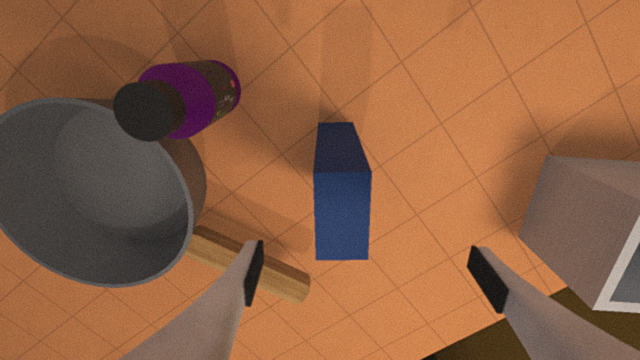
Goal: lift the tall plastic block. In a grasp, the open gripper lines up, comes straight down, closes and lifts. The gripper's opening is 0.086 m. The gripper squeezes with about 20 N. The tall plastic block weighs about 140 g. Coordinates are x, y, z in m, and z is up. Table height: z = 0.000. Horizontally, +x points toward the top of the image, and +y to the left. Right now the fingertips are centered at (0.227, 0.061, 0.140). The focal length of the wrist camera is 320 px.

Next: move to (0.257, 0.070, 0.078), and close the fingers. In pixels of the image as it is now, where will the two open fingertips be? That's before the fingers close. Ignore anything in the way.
(263, 142) and (415, 146)

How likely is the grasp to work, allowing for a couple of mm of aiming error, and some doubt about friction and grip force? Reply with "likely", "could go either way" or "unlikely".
could go either way

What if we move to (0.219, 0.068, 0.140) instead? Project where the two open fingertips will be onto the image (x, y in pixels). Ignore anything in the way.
(250, 266) and (449, 272)

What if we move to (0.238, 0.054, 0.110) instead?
(287, 197) and (461, 202)

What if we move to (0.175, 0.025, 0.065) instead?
(339, 251) and (463, 255)

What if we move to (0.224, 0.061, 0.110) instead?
(274, 222) and (443, 226)
